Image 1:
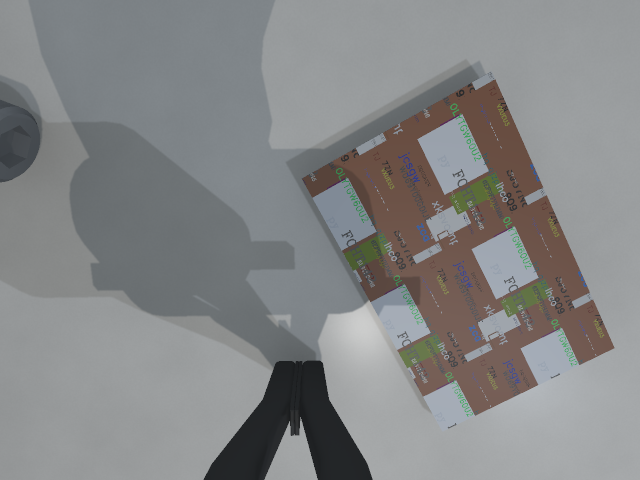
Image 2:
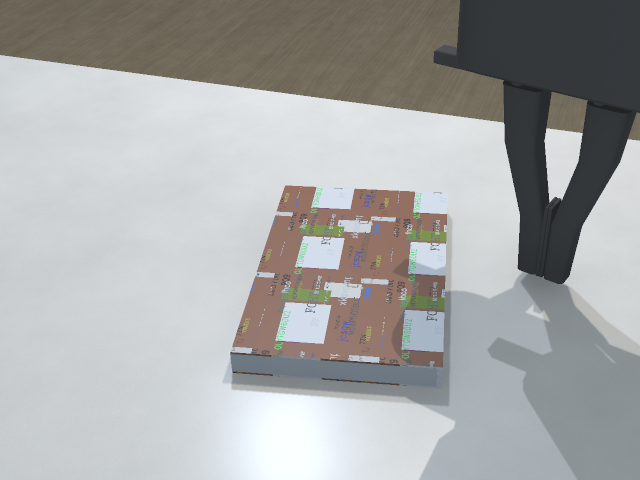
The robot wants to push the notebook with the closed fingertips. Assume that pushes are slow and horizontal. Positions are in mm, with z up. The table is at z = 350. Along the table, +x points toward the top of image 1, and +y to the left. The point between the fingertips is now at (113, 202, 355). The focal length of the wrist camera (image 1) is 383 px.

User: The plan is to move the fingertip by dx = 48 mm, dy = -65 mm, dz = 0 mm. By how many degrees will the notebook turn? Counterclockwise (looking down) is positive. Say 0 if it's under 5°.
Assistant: 0

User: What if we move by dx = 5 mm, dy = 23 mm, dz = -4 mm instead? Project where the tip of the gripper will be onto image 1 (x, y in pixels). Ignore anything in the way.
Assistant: (252, 358)
